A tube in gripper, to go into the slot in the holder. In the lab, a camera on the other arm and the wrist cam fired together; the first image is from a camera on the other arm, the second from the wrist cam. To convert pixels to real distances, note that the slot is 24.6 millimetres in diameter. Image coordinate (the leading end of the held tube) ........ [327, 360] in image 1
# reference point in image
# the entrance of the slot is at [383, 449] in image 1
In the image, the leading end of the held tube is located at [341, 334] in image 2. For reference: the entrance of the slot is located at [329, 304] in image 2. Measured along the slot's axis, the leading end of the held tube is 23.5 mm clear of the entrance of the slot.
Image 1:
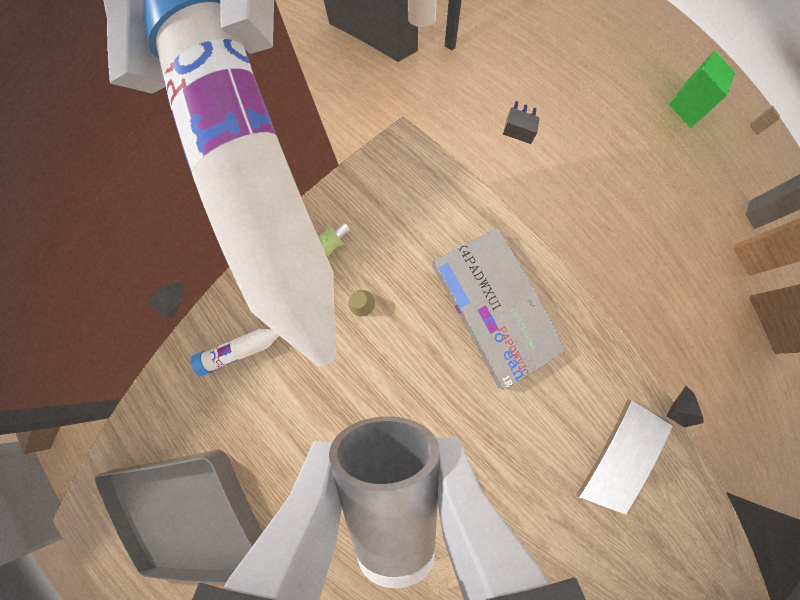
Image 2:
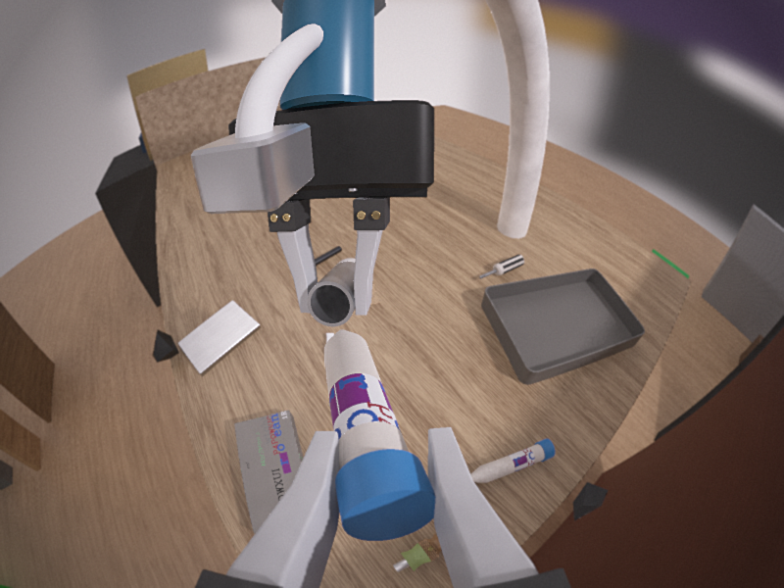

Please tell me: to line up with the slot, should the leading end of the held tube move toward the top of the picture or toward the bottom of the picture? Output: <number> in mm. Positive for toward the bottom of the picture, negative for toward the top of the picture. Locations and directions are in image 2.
-7.4

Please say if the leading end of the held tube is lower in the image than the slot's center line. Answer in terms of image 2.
Yes

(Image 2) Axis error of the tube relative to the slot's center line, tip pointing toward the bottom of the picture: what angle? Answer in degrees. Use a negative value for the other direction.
-1
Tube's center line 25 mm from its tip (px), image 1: [281, 269]
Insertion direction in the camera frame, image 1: [0.04, 0.95, 0.31]
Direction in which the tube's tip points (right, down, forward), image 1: [0.37, 0.89, 0.28]
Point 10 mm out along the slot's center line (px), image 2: [325, 310]
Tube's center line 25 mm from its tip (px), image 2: [347, 358]
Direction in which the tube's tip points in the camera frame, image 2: [-0.25, -0.33, 0.91]
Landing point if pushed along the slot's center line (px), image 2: [351, 316]
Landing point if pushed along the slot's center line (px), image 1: [339, 432]
